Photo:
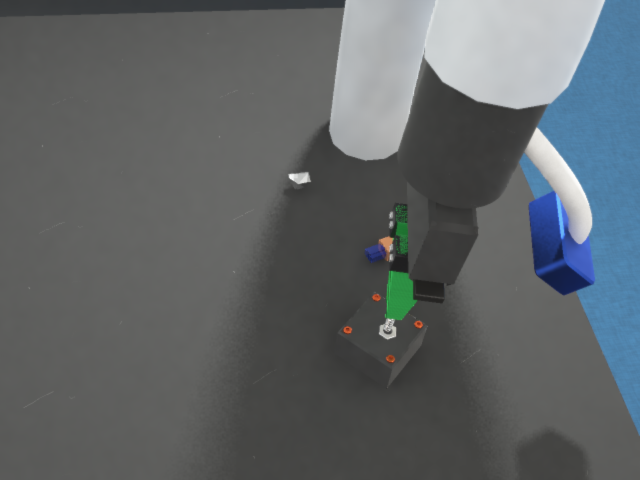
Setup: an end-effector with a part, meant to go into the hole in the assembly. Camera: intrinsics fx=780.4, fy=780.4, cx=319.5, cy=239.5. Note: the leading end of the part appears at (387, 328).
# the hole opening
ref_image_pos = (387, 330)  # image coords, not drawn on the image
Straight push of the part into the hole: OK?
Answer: Not yet. Swing the part's top 4 degrees left, pivoting on its tip. Move the part 0.9 mm right and 1.7 mm closer to the camera. Then push it straight in.
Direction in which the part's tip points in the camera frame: [-0.15, 0.60, 0.78]
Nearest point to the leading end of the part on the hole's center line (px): (387, 330)
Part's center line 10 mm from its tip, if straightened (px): (389, 320)
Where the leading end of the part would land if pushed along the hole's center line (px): (387, 328)
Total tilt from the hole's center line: 5 degrees
